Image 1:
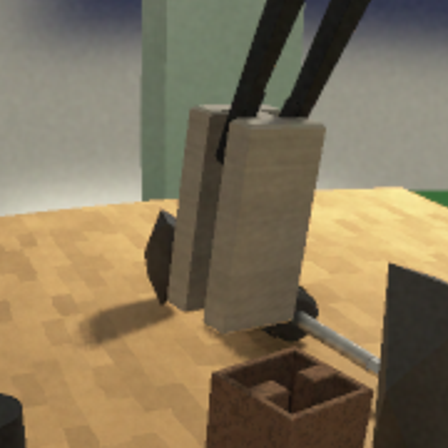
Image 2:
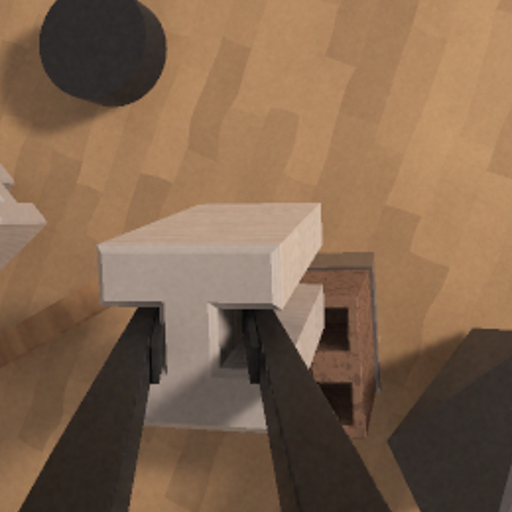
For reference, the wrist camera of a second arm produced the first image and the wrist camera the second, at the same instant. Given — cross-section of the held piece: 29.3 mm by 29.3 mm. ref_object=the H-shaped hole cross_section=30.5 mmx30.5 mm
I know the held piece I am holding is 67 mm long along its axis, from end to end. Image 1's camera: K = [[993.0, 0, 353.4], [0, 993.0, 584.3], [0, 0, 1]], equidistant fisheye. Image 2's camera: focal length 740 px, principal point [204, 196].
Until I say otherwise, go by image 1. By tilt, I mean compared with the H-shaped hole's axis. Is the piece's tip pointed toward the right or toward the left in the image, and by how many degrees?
Toward the left, 2°
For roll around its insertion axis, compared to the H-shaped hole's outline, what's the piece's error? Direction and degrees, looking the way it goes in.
Clockwise 2°
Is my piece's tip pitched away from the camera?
No.
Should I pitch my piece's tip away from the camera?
Yes.
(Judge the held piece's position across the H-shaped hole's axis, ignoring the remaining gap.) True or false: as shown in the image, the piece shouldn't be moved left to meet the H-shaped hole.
True
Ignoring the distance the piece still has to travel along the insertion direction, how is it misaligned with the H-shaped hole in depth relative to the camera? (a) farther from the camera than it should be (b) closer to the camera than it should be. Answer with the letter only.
a
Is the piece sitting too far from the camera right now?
Yes
